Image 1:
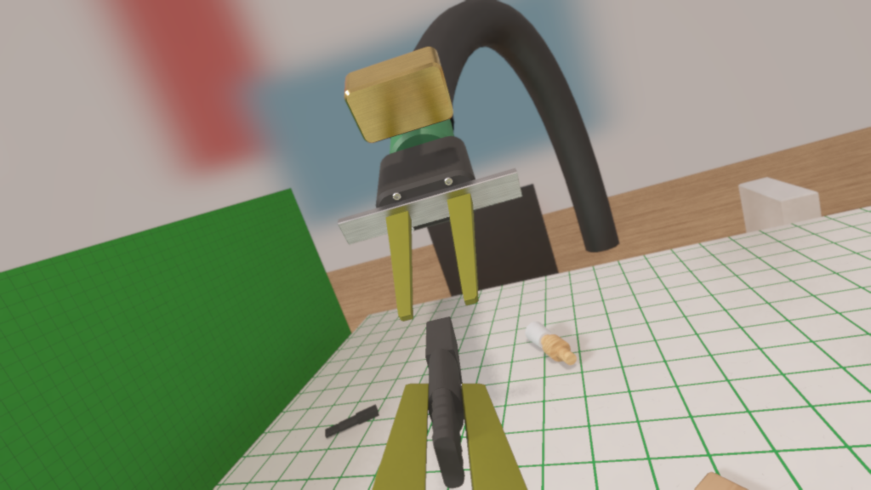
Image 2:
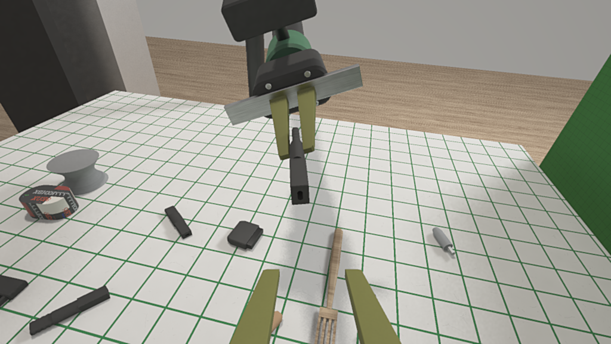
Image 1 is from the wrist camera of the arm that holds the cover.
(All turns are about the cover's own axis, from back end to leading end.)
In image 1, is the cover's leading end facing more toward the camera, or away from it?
away
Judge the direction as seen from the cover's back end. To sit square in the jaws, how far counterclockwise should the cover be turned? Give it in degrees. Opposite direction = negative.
-14
